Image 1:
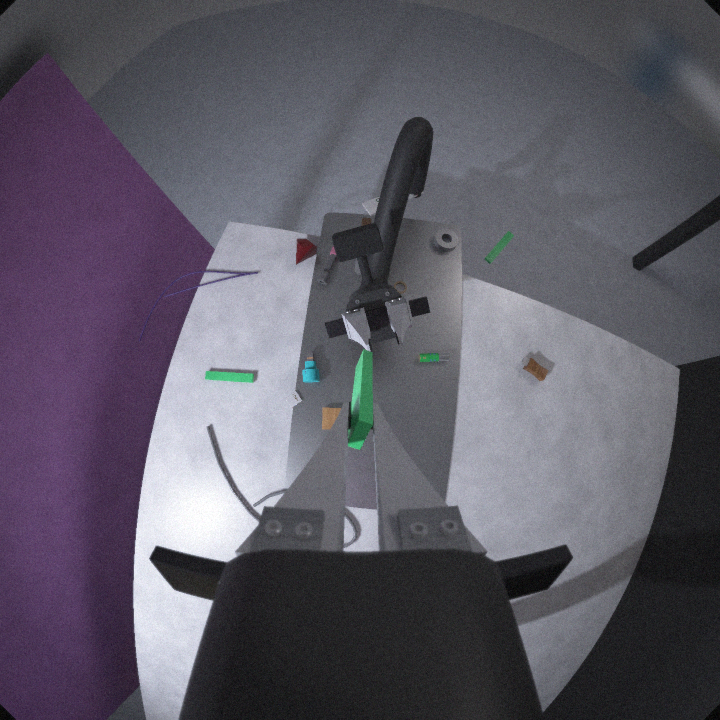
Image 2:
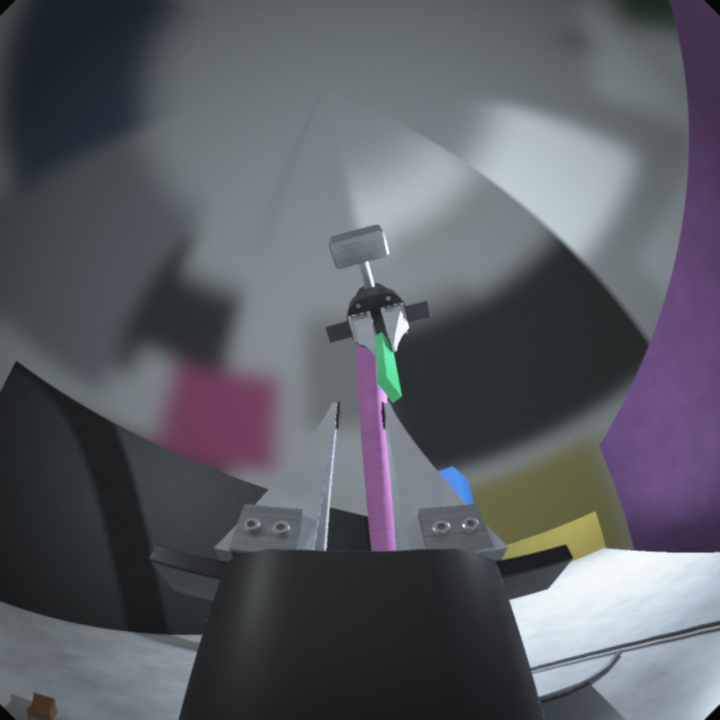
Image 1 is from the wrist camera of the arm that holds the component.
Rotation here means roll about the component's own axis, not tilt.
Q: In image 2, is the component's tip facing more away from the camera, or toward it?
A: Toward
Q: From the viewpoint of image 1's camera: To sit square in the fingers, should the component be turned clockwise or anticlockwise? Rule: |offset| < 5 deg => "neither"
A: Anticlockwise
